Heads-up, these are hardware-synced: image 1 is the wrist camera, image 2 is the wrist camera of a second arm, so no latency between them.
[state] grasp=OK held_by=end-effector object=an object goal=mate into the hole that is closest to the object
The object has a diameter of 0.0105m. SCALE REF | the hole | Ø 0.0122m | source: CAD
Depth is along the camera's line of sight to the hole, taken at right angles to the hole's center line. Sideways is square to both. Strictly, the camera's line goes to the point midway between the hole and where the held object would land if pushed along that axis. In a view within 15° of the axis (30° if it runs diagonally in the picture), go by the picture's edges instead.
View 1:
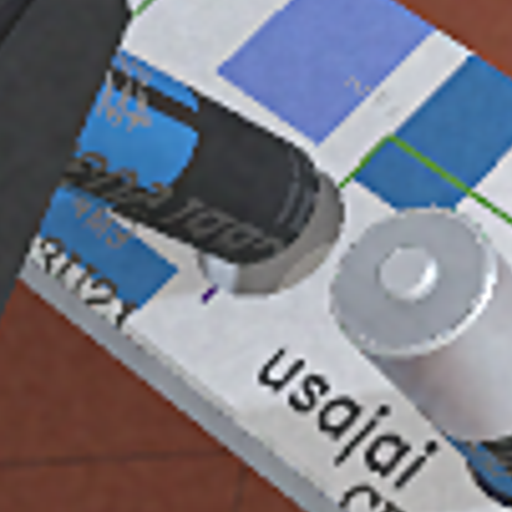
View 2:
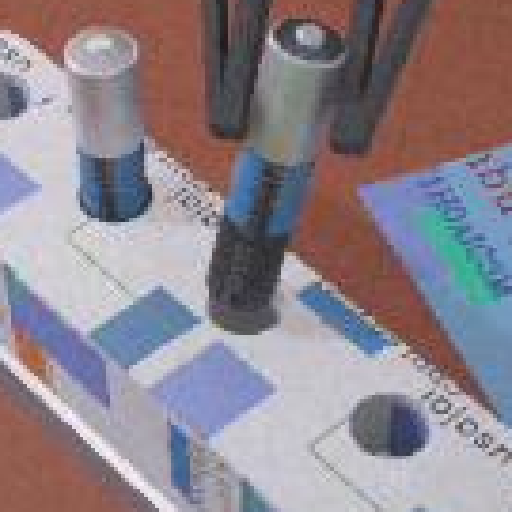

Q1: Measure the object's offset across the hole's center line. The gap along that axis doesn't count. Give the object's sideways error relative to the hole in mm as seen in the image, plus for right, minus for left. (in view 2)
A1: -1.0 mm
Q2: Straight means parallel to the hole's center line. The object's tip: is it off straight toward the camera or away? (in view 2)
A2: Toward, by 5.2°.
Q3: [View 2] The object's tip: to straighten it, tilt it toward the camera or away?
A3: Away, by 5.2°.
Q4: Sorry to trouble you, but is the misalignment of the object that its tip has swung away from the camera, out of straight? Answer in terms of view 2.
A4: No
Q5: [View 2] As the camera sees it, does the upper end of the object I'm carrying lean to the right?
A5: Yes
